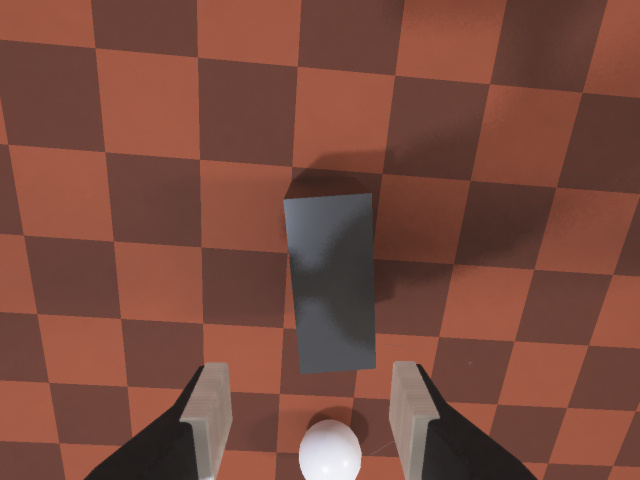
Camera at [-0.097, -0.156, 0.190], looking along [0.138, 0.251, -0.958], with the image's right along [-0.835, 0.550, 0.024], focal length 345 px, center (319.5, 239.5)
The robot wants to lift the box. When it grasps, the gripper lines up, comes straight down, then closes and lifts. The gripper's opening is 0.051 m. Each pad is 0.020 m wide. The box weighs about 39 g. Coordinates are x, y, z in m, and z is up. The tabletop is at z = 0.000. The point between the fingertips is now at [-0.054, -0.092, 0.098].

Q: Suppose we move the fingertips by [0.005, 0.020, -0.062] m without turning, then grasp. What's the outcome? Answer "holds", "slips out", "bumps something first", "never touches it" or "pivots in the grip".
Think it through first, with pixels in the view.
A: Open fingertips: [275, 337] and [376, 336]
Their height above the table: 0.036 m
Way in: clear.
The fingers overlap it by 0.021 m from their tips.
Width at the pads: 0.033 m
Once gripped, the pads press on it head-on.
Weight: about 39 g
Center of mass: [329, 266], 0.036 m horizontally from the middle of where it's gripped
The pads can hold that.
Answer: holds
